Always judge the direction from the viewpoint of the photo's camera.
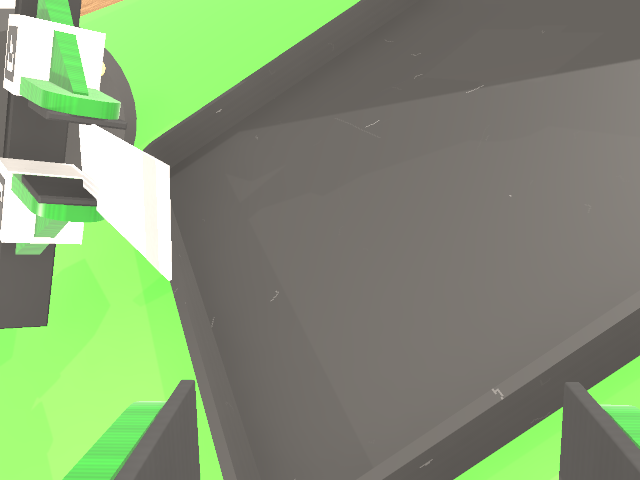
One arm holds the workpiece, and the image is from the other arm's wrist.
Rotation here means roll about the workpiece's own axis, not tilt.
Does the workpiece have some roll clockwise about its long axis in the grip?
no
